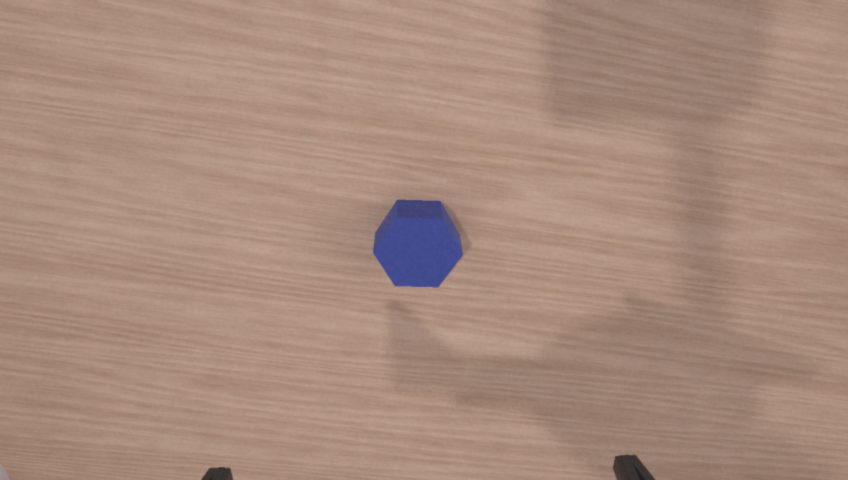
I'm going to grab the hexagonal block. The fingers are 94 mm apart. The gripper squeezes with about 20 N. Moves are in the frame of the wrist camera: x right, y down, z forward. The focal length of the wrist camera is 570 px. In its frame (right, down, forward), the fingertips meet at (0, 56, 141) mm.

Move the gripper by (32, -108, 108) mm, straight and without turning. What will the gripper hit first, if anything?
The table
